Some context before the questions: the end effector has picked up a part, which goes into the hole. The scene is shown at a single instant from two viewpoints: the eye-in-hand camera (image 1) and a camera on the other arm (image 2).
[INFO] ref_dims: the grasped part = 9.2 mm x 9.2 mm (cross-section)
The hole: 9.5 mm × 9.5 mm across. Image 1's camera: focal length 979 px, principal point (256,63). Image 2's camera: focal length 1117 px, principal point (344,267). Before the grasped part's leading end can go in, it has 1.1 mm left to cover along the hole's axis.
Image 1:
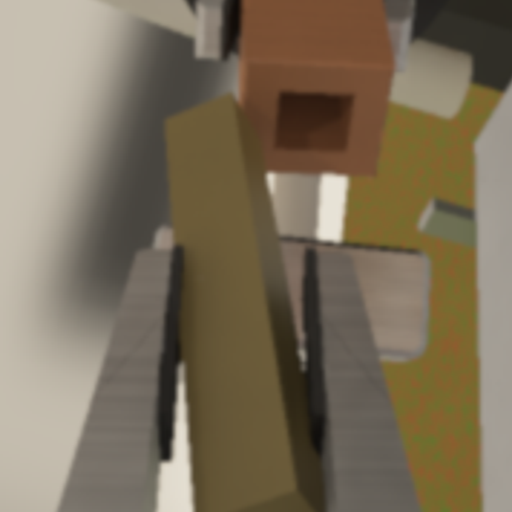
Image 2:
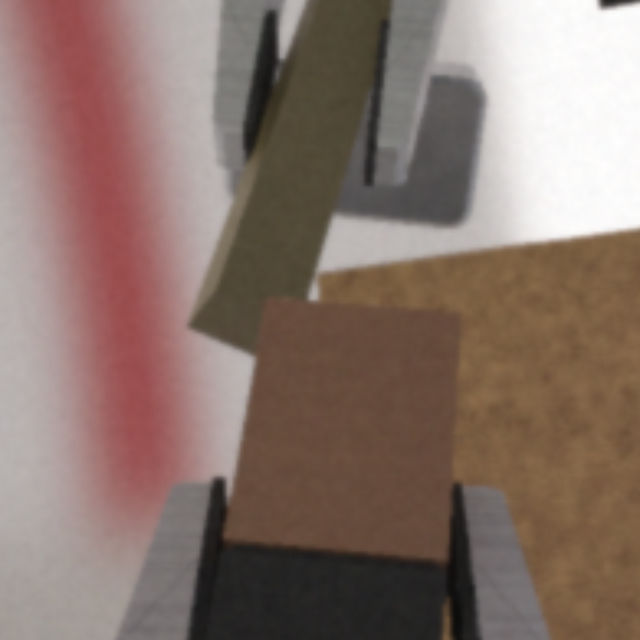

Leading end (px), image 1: (213,130)
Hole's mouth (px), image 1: (313,122)
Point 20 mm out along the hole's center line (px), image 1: (322,238)
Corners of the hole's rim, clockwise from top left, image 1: (278,91), (354,94), (346,152), (273,149)
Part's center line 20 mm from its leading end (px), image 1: (229,248)
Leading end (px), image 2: (241,327)
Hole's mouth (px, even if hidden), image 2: (364,352)
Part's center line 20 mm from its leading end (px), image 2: (290,179)
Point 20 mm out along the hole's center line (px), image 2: (381,199)
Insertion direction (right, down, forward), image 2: [-0.11, 0.81, -0.57]
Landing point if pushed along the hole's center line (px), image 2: (239,336)
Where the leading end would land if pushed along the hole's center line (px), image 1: (214,125)
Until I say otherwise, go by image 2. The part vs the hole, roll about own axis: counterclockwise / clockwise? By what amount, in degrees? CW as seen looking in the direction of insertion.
27° counterclockwise
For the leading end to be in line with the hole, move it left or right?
Right
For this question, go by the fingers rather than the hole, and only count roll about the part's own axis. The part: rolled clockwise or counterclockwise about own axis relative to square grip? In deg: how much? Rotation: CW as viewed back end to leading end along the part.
24° counterclockwise
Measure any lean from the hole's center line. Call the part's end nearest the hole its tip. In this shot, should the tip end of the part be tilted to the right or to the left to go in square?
It should be tilted to the right.
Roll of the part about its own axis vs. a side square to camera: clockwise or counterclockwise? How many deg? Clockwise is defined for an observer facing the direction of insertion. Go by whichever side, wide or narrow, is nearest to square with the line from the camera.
12° counterclockwise
